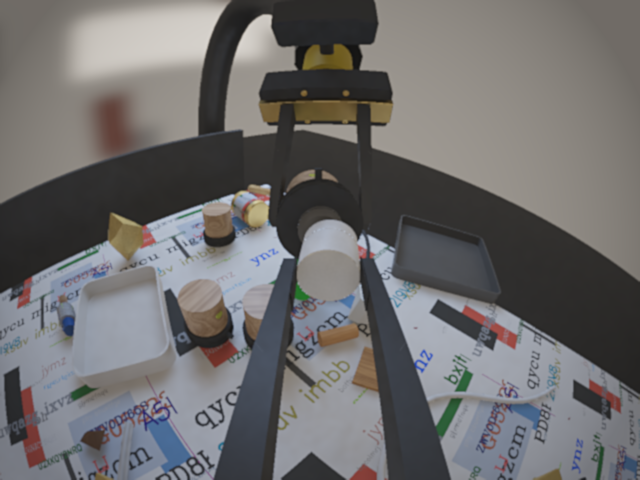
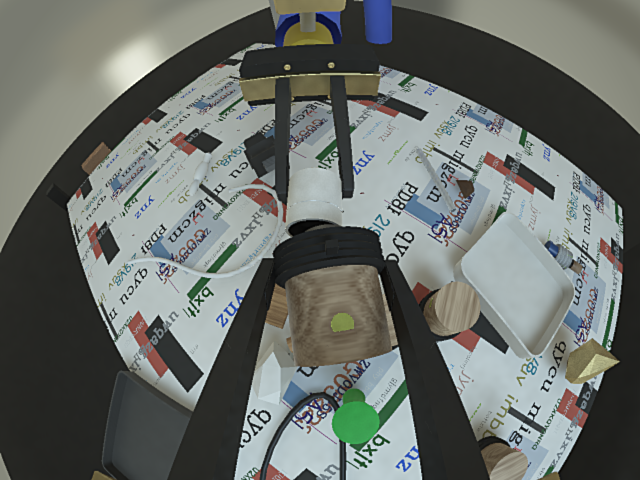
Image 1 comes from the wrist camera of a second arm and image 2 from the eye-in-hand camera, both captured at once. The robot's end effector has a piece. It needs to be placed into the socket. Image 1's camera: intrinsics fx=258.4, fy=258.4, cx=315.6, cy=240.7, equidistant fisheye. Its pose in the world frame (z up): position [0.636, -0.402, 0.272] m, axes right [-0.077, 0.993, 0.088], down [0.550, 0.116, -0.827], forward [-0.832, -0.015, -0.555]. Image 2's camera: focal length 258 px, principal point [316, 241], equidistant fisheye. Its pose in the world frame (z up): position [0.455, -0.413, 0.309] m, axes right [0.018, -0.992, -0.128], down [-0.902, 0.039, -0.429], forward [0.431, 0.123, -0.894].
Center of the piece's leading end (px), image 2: [324, 234]
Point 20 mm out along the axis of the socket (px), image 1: [331, 227]
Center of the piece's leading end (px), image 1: [321, 233]

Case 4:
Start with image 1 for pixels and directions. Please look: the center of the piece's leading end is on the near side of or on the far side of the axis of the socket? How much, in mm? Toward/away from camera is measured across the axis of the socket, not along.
4.1 mm to the near side

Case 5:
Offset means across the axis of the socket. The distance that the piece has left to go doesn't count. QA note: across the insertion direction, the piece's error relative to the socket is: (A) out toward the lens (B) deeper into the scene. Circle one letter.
A
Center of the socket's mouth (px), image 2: [314, 231]
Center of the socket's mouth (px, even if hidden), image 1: [330, 244]

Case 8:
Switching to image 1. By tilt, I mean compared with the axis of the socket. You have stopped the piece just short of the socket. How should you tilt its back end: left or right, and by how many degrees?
Right, 9°

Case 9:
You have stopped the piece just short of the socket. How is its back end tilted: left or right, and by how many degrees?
Left, 9°

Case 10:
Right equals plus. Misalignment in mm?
-5.6 mm

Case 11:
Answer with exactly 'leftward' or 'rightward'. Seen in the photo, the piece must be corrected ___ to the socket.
rightward
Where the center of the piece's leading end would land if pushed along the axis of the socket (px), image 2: [324, 227]
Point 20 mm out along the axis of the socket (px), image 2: [313, 268]
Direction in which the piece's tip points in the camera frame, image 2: [-0.14, -0.92, 0.37]
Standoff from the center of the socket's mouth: 3.5 mm
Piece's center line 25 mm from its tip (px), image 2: [332, 283]
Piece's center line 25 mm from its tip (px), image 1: [317, 215]
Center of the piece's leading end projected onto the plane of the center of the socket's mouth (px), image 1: [321, 236]
